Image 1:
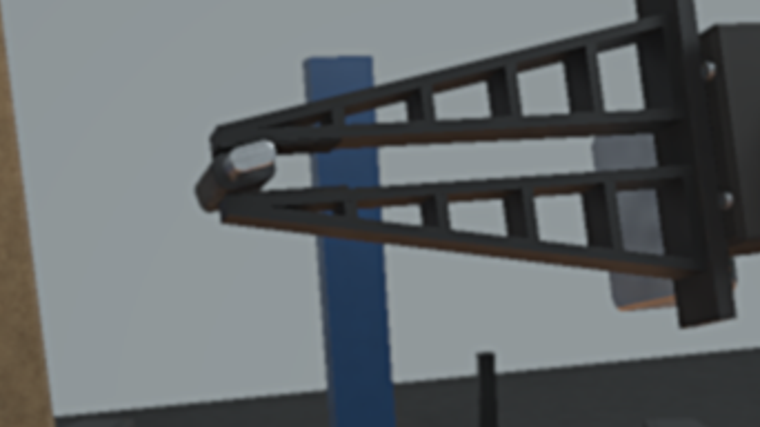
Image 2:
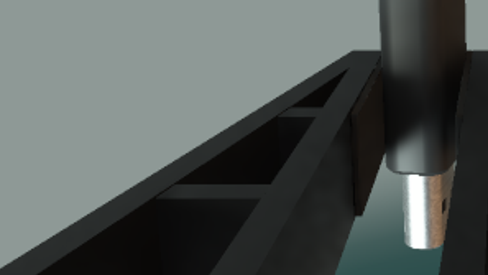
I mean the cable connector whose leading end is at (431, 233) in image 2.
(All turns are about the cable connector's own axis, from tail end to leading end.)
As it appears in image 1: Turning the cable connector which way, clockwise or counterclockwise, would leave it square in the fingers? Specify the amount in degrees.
Clockwise, 12.6 degrees
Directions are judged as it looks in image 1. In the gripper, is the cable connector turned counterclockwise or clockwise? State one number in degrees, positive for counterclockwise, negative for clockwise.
+12.6
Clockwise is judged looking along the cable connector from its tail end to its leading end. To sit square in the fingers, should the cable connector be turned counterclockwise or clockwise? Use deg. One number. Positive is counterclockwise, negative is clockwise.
+12.6
